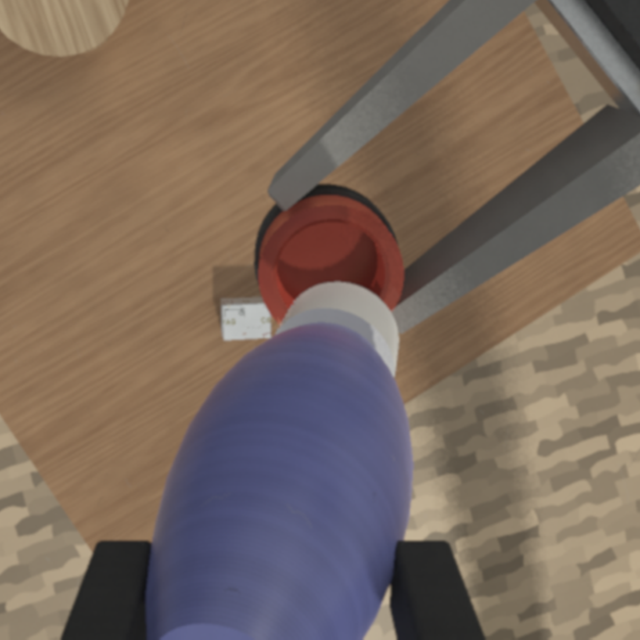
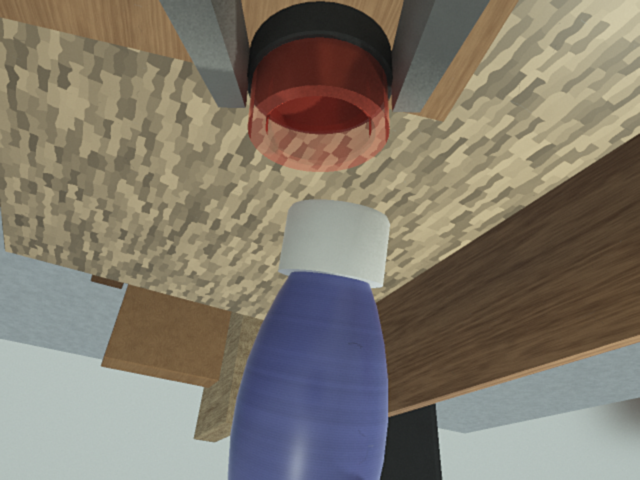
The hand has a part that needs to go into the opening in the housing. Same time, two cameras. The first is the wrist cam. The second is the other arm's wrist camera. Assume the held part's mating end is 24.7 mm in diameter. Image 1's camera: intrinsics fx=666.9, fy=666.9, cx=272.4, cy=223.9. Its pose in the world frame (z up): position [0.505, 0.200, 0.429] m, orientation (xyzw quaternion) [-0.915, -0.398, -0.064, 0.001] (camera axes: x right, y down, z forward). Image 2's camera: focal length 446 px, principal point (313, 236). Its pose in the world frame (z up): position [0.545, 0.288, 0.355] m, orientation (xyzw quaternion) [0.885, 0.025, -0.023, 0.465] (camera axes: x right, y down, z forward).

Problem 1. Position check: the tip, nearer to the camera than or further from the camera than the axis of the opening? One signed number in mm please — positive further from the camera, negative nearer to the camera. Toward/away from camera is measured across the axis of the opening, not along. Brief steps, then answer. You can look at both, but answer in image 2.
Image 2: tip at (339, 214), opening at (318, 134)
Image 1: tip at (340, 334), opening at (331, 276)
Let g be the gap along the axis, d the offset away from image 2's camera, and s the offset to the right in image 2
s ≈ 5.4 mm
In image 2 it looks 18.6 mm out along the axis: 0.81 g + 0.59 d - 0.02 s = 18.6
In image 1 it looks -1.5 mm across the axis (right is positive): -0.89 d + 0.46 s = -1.5
Solving: g = 19.8 mm, d = 4.5 mm
Answer: +4.5

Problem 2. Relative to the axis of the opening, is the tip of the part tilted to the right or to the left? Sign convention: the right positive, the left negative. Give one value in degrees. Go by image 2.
+7

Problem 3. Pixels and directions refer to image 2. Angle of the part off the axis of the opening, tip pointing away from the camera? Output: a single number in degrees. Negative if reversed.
-12
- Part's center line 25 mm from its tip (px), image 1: (321, 391)
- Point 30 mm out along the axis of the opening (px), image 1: (344, 320)
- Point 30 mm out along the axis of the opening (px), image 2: (315, 246)
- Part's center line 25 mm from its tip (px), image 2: (324, 318)
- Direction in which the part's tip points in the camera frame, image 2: [0.15, -0.97, 0.20]
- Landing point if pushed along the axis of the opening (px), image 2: (339, 145)
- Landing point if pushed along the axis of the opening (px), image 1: (332, 304)

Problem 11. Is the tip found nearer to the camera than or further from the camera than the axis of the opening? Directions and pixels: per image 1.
Further
